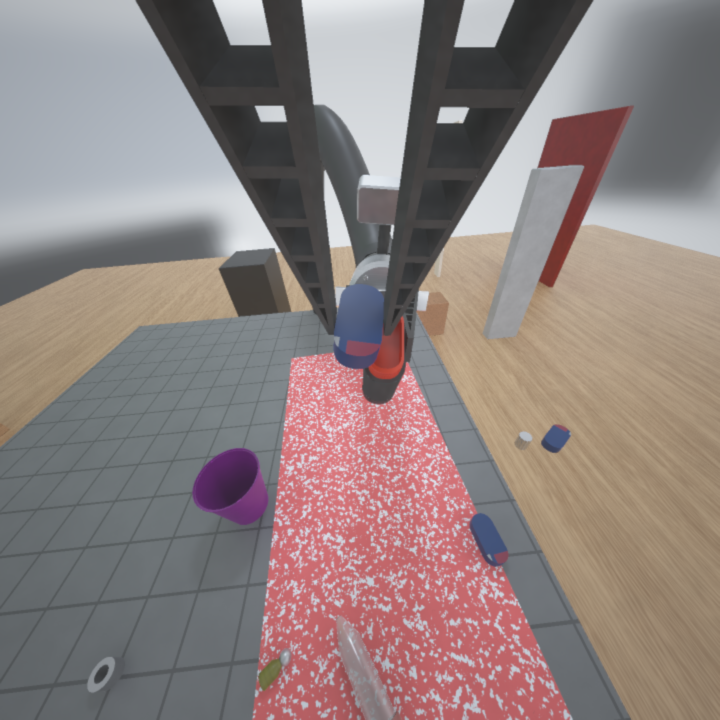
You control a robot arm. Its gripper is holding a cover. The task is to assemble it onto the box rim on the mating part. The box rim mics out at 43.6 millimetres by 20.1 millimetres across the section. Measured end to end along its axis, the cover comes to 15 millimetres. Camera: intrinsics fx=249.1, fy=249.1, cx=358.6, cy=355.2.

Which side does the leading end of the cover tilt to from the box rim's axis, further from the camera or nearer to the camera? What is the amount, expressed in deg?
7° nearer
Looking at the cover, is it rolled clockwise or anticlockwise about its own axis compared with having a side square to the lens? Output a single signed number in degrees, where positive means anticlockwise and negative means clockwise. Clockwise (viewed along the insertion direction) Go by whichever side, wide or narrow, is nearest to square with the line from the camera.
1
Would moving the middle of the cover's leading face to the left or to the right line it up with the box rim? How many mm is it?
17 mm right
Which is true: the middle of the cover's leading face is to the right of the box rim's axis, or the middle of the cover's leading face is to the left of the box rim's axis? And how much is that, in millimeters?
17 mm left
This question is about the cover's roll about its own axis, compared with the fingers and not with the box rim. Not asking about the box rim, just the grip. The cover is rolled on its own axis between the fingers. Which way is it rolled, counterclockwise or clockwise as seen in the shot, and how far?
Clockwise, 5°
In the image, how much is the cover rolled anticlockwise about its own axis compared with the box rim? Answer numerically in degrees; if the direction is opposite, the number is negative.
-2
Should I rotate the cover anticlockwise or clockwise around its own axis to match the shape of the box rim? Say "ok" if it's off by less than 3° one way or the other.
ok
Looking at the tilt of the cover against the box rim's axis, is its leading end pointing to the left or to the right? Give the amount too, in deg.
5° left
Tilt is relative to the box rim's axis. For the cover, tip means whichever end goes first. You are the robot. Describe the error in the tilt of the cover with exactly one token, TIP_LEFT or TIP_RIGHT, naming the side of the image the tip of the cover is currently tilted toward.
TIP_LEFT
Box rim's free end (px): (386, 338)
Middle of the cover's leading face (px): (357, 332)
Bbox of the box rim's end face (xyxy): [368, 307, 403, 372]
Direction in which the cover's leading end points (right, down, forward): [-0.09, 0.50, 0.86]
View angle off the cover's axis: 35°
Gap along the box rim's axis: 4 mm
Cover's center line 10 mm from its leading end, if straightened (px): (357, 323)
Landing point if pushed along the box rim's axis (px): (357, 335)
